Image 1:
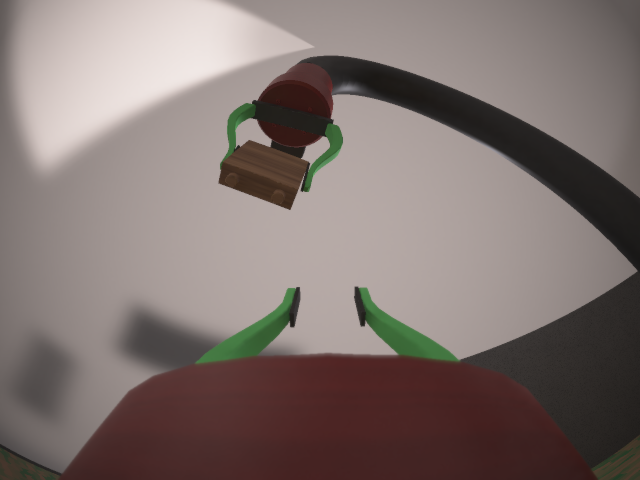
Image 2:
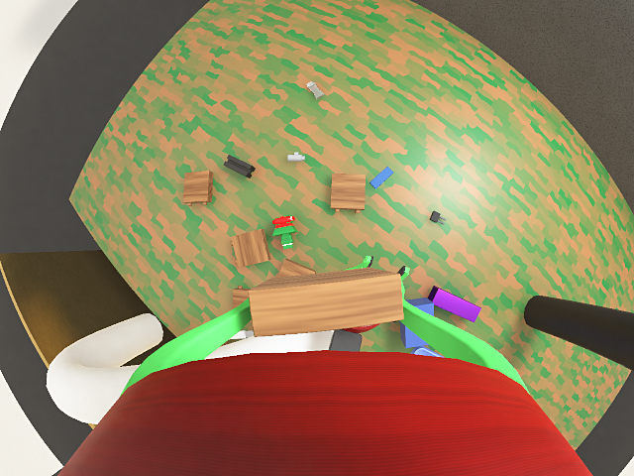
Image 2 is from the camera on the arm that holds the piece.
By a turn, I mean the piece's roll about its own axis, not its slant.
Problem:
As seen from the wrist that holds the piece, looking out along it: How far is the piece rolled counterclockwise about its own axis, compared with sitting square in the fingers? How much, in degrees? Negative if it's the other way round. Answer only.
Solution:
6
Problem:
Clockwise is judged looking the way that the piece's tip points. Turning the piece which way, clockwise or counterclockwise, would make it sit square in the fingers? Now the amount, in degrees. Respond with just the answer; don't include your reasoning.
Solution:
6° clockwise
